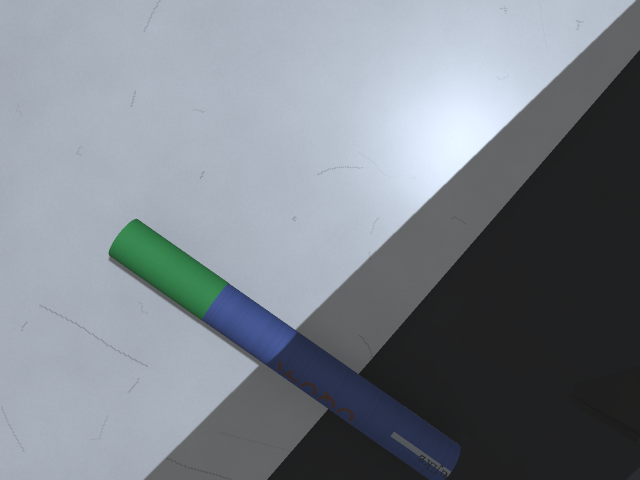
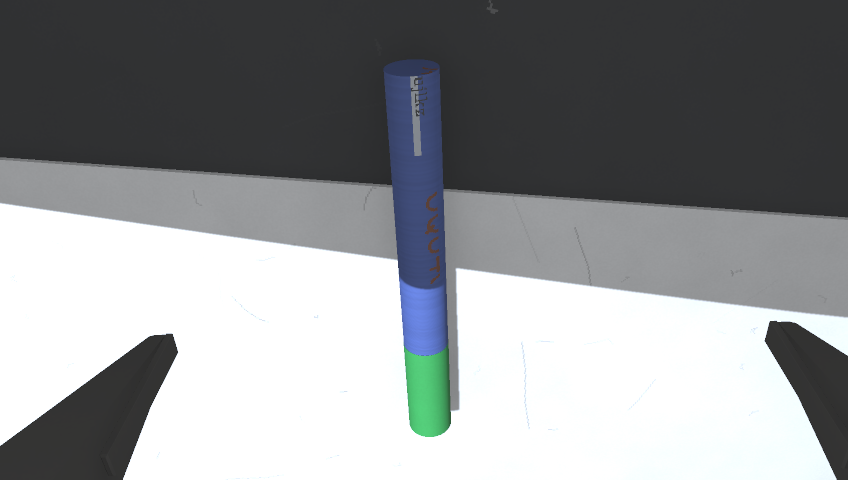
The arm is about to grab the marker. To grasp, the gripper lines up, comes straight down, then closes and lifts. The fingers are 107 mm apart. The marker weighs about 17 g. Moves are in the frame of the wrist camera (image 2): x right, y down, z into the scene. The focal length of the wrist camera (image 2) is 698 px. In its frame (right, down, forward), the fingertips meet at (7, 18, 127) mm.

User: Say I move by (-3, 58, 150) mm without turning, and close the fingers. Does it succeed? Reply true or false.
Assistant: false

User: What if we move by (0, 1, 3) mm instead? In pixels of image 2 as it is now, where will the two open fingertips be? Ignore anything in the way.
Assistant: (182, 344) and (757, 333)

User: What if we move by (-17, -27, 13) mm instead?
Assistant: (114, 203) and (646, 186)

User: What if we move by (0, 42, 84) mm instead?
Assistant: (273, 440) and (628, 435)
